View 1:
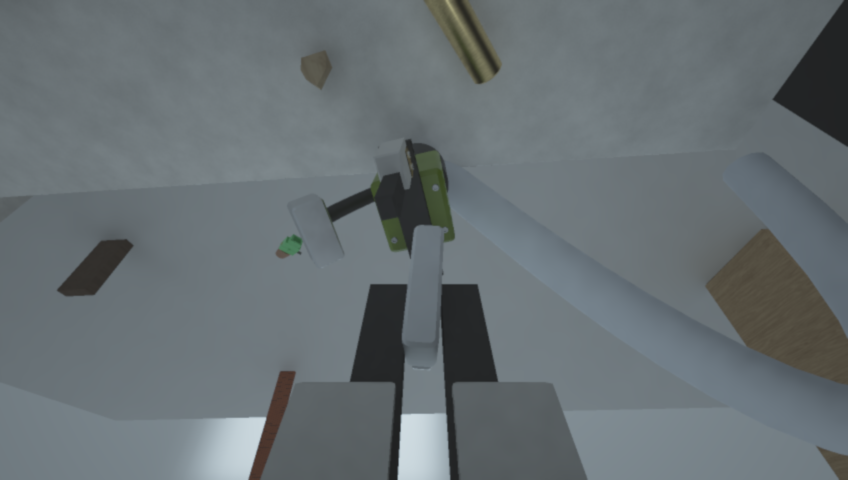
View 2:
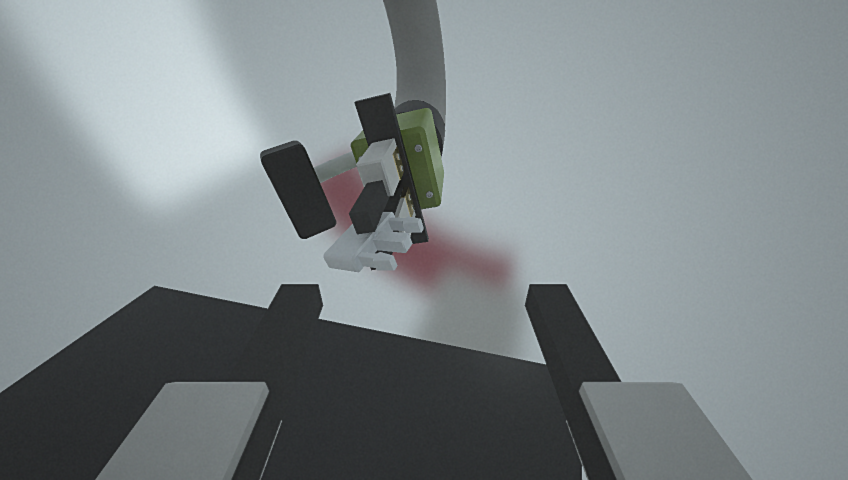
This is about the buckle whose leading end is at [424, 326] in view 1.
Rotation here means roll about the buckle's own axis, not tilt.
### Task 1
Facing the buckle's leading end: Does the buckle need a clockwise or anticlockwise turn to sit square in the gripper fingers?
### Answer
Clockwise

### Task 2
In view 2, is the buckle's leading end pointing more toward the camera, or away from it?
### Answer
Toward
